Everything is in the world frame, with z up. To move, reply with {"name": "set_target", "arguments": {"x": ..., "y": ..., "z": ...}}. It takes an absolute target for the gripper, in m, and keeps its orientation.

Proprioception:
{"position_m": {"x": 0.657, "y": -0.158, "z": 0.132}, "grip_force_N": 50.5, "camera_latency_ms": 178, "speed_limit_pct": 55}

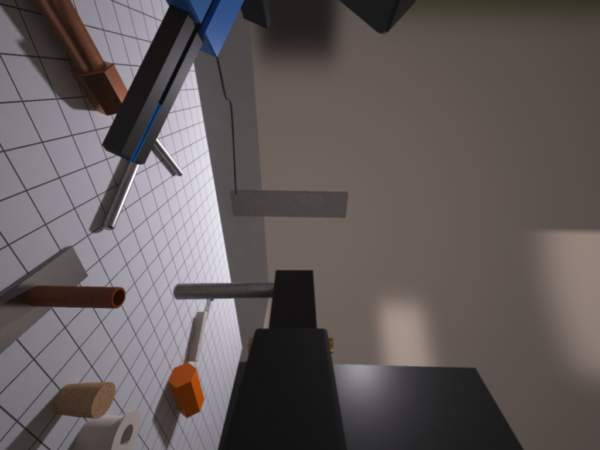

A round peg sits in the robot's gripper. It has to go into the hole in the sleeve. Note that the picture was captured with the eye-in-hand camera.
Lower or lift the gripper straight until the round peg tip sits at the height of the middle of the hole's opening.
{"name": "set_target", "arguments": {"x": 0.657, "y": -0.158, "z": 0.100}}
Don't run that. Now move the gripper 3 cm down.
{"name": "set_target", "arguments": {"x": 0.657, "y": -0.158, "z": 0.102}}
